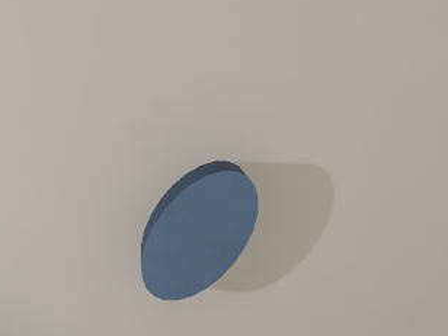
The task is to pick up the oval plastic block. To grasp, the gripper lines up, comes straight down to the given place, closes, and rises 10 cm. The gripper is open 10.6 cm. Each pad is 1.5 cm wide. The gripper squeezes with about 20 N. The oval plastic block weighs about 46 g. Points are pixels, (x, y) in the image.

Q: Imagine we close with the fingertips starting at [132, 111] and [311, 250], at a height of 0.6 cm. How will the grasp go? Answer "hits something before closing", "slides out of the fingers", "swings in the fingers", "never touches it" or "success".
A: success
